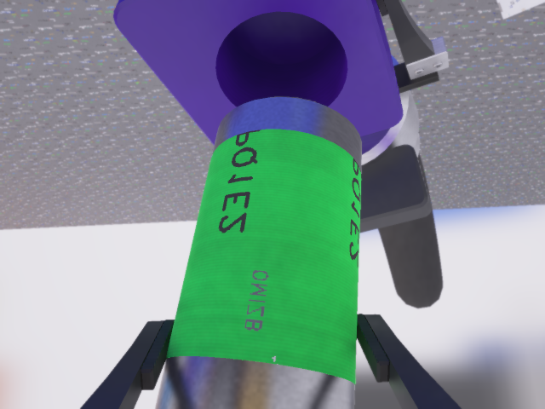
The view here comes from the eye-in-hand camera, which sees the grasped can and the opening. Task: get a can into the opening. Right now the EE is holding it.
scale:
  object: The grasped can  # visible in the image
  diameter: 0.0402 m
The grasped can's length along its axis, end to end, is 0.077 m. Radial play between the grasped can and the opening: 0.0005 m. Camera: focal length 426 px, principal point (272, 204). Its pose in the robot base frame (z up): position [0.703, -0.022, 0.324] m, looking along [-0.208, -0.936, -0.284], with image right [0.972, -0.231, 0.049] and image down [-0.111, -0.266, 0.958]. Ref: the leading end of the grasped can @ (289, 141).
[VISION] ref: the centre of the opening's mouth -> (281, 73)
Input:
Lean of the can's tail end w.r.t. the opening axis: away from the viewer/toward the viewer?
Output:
away
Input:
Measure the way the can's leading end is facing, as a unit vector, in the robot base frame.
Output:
[0.12, -0.23, -0.97]
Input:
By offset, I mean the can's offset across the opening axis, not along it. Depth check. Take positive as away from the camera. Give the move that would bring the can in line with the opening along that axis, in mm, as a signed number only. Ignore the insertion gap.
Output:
-2.2
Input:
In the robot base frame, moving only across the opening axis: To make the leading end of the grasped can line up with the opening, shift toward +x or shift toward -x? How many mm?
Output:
2.3 mm -x
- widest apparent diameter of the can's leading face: 129 px
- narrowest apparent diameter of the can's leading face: 78 px
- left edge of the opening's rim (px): (216, 73)
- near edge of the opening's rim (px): (282, 11)
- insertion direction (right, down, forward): [0.03, -0.81, 0.58]
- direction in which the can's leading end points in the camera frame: [0.12, -0.88, 0.46]
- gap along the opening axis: 26.9 mm
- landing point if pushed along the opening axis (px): (290, 79)
